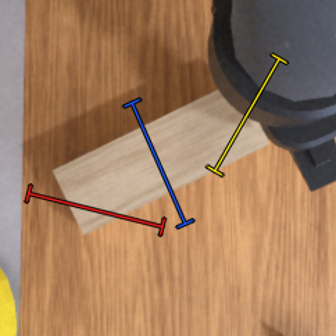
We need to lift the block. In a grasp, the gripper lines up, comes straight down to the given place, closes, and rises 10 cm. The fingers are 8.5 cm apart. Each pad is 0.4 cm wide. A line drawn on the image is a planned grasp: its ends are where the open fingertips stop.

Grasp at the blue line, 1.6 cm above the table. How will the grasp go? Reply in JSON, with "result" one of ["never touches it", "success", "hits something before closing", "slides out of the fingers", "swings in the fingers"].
{"result": "success"}
